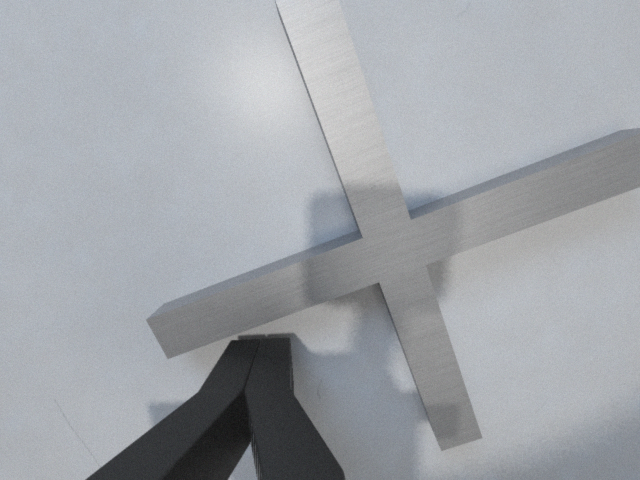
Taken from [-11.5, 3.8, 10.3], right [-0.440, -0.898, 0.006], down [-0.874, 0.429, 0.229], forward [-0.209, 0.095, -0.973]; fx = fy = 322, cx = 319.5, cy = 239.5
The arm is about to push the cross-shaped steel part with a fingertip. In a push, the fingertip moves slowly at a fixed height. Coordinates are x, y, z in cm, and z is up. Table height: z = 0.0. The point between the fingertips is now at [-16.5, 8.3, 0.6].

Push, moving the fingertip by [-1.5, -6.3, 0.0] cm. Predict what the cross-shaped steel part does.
It slides, and turns counterclockwise by about 20° (seen from above).

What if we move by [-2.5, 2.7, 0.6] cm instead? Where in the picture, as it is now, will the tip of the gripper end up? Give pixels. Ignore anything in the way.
[225, 461]

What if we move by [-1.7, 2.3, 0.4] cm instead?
[225, 435]
